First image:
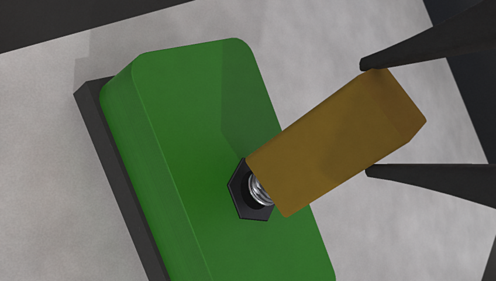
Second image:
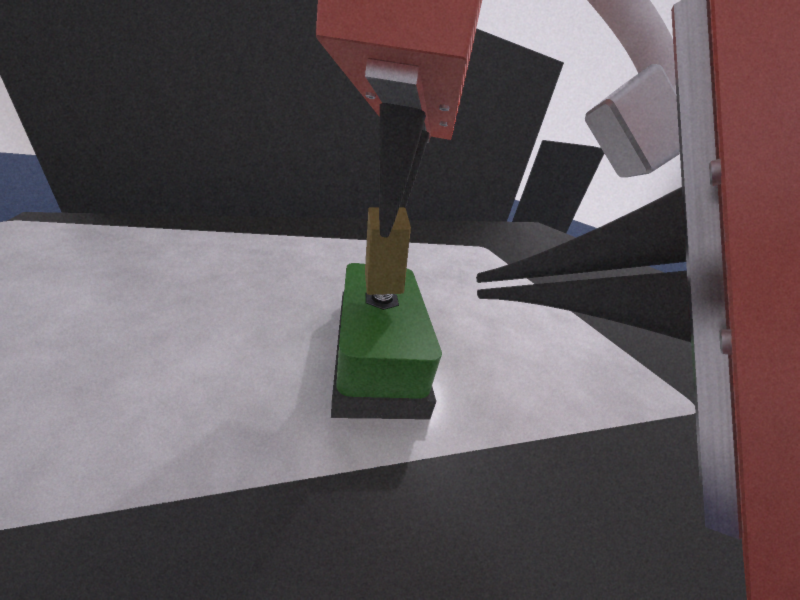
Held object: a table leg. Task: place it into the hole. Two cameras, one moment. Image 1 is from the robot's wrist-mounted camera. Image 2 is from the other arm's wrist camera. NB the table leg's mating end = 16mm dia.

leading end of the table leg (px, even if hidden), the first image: (262, 188)
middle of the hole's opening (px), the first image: (256, 189)
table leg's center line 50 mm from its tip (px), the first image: (351, 128)
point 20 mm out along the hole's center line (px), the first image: (289, 184)
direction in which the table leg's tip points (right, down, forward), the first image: [-0.57, 0.49, 0.66]
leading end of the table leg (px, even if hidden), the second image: (382, 293)
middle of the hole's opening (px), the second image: (382, 298)
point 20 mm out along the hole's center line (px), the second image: (385, 275)
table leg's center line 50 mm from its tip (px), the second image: (387, 241)
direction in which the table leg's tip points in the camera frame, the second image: [-0.07, 0.65, 0.75]
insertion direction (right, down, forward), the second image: [-0.14, 0.84, 0.52]
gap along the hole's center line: 4 mm
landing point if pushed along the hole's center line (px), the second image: (382, 298)
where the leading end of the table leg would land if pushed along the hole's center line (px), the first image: (255, 189)

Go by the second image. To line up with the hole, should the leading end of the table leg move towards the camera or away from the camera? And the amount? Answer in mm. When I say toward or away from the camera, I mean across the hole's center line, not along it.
0 mm

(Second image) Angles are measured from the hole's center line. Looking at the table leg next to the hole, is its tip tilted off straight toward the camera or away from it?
Its tip is tilted off away from the camera.

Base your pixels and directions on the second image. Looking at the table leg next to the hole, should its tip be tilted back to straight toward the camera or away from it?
Its tip should be tilted back toward the camera.

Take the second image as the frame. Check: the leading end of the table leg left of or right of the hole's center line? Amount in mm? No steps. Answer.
0 mm
